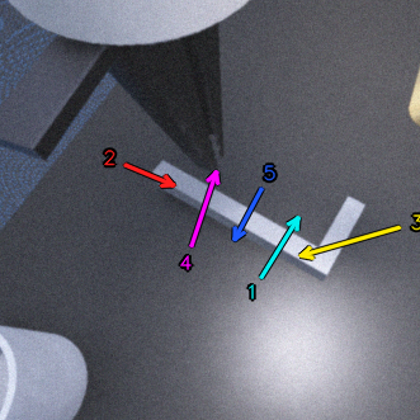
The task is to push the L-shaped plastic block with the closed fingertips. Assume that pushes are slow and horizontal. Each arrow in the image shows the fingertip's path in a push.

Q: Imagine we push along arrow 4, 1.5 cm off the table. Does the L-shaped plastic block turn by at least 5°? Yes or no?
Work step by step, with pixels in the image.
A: The push goes from (191, 245) to (216, 172).
In the image, it goes mostly up.
The center of mass is at (264, 222).
The push's line passes left of the center of mass.
Pushing up, left of the center of mass, turns it clockwise.
Answer: Yes
